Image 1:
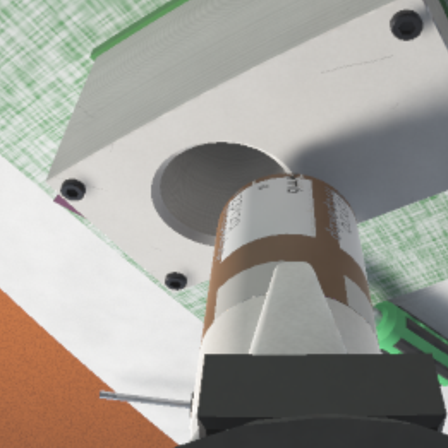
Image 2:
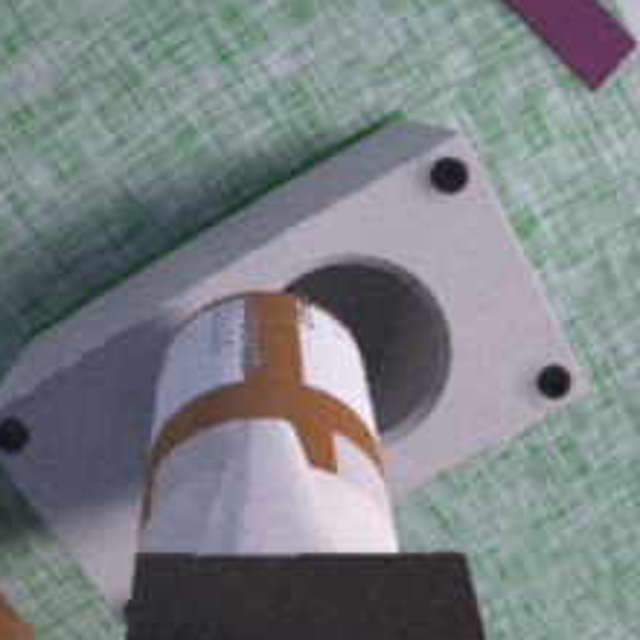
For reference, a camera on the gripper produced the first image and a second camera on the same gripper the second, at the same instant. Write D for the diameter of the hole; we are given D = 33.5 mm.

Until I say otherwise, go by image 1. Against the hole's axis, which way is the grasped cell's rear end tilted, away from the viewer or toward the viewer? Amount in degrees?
15° toward
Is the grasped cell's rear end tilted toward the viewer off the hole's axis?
Yes
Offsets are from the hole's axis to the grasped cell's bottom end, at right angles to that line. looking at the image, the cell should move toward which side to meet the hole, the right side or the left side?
the left side
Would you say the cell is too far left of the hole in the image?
No
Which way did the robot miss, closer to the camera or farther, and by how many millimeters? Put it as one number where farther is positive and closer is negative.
-1.1 mm
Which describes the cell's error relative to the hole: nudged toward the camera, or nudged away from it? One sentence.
It's nudged toward the camera.
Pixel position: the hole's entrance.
[225, 198]
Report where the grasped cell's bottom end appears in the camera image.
[287, 234]
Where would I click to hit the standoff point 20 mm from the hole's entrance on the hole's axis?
[218, 260]
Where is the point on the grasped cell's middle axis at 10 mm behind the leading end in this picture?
[288, 258]
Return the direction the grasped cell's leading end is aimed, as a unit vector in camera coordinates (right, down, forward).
[0.00, -0.59, 0.81]
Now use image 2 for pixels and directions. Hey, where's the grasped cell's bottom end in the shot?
[261, 379]
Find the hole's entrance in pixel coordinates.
[348, 358]
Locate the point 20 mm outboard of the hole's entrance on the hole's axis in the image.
[363, 395]
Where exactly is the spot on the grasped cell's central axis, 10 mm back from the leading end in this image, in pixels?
[262, 414]
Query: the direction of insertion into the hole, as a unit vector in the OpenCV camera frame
[-0.02, -0.36, 0.93]
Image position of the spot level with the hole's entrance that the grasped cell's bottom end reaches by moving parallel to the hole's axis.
[259, 358]
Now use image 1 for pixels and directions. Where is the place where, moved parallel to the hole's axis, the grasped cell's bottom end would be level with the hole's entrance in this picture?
[288, 199]
